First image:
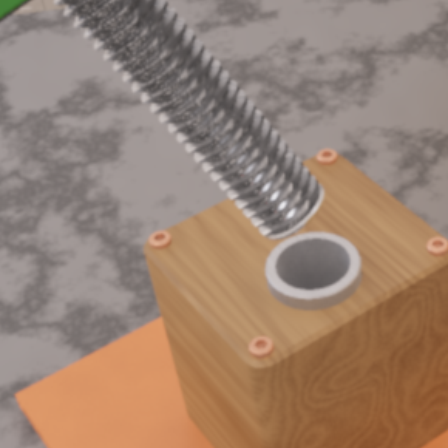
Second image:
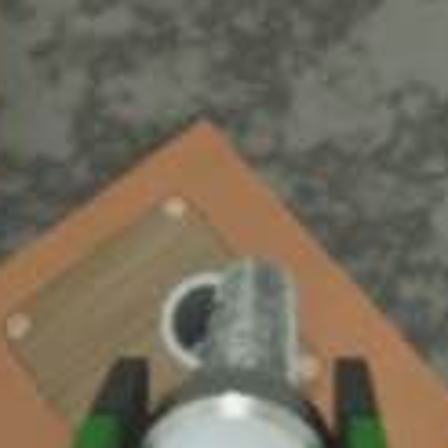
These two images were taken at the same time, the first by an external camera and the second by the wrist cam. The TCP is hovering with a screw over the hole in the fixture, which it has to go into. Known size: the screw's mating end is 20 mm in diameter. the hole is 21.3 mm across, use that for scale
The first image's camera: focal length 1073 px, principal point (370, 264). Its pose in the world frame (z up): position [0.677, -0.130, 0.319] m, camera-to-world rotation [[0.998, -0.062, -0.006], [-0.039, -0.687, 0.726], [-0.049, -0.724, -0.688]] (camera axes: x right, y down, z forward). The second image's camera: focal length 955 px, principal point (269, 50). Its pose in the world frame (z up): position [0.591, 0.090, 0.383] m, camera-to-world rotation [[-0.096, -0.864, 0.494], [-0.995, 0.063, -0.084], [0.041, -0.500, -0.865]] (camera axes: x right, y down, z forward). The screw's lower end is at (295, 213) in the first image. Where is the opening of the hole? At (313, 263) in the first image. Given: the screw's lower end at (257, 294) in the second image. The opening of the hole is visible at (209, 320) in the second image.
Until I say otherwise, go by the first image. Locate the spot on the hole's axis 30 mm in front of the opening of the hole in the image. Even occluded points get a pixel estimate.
(303, 180)
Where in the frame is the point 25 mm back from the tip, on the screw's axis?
(234, 142)
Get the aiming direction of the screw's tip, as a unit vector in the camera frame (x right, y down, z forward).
[0.56, 0.66, 0.51]
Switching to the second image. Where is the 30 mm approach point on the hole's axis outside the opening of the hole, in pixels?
(207, 290)
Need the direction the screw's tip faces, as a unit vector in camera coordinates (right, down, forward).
[0.02, -0.02, 1.00]
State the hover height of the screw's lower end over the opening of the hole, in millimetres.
30
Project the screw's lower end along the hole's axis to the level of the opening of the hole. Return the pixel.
(254, 323)
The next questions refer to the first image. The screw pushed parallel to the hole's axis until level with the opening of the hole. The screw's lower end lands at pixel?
(305, 295)
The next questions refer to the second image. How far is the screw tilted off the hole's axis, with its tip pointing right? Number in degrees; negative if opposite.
3
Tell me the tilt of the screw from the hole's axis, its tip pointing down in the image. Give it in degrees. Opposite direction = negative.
-31
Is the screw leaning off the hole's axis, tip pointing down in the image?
No
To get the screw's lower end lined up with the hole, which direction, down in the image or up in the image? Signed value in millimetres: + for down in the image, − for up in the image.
-1
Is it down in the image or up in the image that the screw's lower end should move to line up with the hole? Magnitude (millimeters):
1 mm up
